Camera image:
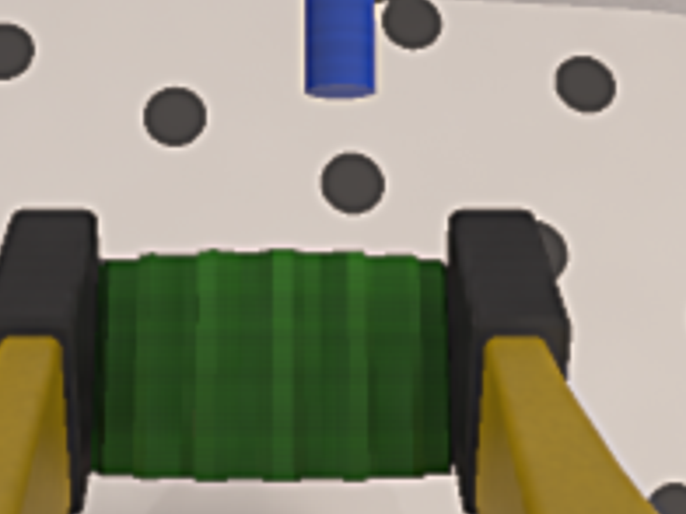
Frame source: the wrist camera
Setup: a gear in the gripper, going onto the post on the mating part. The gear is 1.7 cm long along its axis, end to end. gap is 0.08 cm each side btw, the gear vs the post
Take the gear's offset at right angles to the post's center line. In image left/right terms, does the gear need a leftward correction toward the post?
No
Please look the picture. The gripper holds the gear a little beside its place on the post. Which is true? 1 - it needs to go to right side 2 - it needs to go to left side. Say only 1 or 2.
1
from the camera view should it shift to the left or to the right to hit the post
to the right
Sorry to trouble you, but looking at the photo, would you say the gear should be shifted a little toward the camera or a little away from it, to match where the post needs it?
away
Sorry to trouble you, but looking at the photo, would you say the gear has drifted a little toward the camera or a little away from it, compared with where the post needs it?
toward
